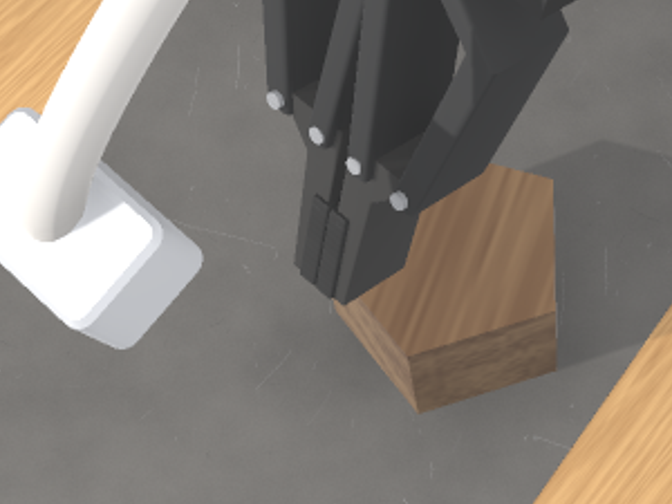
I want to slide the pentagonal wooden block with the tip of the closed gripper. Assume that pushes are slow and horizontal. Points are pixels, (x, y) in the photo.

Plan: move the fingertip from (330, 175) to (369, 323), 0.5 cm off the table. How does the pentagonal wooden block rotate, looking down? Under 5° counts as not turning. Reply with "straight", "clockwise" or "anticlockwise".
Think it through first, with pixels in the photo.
In the photo, it goes mostly down.
The center of mass is at (453, 278). Projected to the push's height, it's at (457, 301).
The push's line passes left of the center of mass.
Pushing down, left of the center of mass, turns it counterclockwise.
Answer: anticlockwise
